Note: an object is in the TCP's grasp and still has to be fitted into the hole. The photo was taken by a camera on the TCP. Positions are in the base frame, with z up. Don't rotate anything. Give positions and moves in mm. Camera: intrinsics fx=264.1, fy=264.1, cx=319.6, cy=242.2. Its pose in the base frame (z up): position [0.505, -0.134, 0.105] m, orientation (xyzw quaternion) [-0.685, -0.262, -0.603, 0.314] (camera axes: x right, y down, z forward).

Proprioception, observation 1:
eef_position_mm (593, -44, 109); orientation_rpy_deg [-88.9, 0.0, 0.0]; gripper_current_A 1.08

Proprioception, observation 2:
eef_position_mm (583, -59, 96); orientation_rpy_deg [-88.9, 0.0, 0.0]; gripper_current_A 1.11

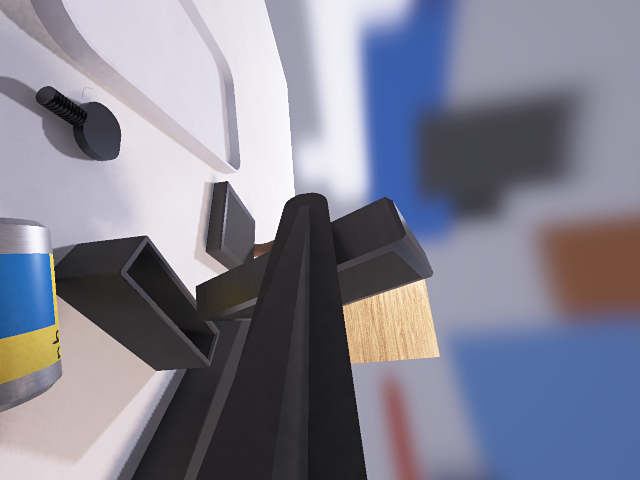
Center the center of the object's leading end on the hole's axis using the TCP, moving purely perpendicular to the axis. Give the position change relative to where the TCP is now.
(-3, 0, 0)
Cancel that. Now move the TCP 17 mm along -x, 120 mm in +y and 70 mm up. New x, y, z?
(566, 61, 166)
